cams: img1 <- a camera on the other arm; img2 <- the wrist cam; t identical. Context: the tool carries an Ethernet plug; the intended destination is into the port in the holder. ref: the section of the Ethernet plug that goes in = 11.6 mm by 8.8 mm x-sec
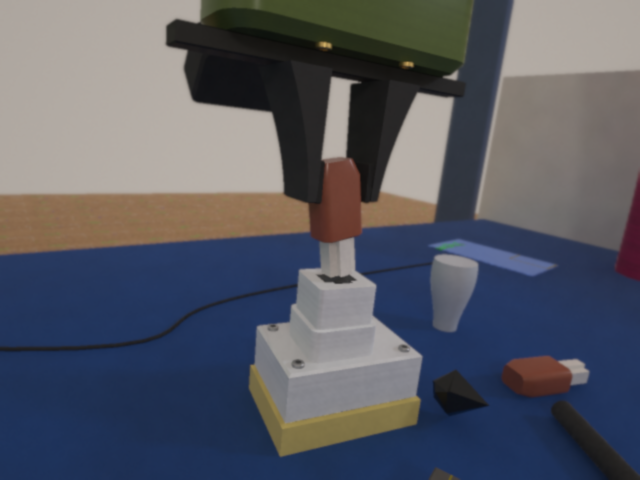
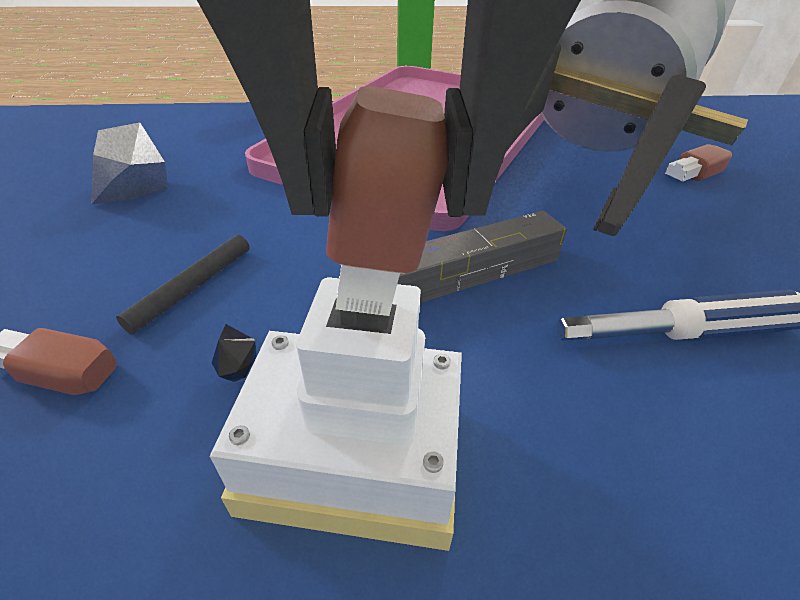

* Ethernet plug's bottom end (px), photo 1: (338, 271)
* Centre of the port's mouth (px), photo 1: (336, 277)
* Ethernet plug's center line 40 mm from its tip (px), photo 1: (332, 170)
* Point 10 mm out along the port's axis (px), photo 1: (339, 253)
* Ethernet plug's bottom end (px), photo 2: (363, 302)
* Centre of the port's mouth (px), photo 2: (362, 315)
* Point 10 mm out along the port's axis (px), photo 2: (360, 281)
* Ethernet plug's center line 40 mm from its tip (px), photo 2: (396, 126)
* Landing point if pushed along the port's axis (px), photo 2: (363, 312)
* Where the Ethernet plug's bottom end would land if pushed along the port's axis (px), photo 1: (337, 278)
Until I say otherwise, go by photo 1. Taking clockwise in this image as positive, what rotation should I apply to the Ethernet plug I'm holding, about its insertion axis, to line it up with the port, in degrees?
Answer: +9°
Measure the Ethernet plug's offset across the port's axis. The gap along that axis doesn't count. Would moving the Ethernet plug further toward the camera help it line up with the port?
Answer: No
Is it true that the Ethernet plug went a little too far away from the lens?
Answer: No
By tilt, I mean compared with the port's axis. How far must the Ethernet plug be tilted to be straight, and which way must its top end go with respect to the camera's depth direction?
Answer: 5 degrees, top end away from the camera
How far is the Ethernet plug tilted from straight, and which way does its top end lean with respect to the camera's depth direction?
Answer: 5 degrees, top end toward the camera
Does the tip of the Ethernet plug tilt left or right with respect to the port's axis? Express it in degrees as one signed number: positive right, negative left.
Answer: 9
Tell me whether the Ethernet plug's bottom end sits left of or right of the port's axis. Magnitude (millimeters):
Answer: Right, 0.4 mm
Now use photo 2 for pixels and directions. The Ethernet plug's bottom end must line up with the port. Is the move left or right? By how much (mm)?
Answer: Left, 0.3 mm
